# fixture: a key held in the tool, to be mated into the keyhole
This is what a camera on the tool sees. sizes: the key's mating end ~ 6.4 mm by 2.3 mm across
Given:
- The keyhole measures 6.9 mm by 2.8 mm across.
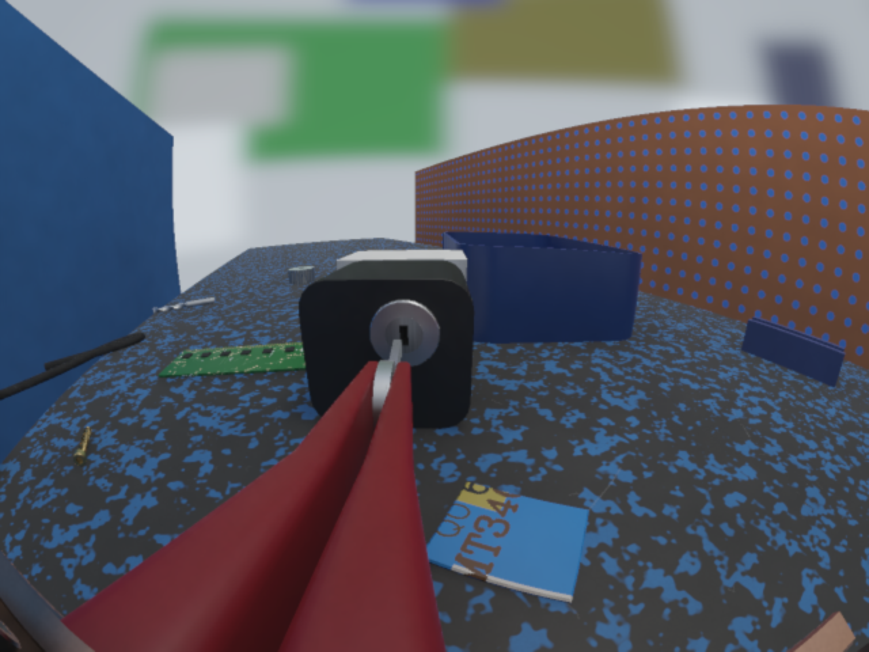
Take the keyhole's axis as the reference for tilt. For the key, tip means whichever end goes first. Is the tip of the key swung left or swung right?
It's swung left.

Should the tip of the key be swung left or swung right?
It should be swung right.

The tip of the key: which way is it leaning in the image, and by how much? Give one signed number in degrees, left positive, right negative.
4°

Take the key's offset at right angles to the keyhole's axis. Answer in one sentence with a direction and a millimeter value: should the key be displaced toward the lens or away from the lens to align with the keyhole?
It should be displaced 3 mm toward the lens.

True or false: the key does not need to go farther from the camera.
True

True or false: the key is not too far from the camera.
False

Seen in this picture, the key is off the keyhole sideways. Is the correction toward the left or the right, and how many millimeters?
Toward the right, 1 mm

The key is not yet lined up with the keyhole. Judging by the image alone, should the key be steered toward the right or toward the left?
Toward the right

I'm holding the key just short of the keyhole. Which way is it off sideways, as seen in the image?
Left.

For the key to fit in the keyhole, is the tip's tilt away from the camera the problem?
No

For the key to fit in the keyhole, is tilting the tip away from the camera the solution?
Yes

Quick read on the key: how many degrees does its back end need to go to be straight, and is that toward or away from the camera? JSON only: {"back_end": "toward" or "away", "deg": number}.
{"back_end": "toward", "deg": 3}
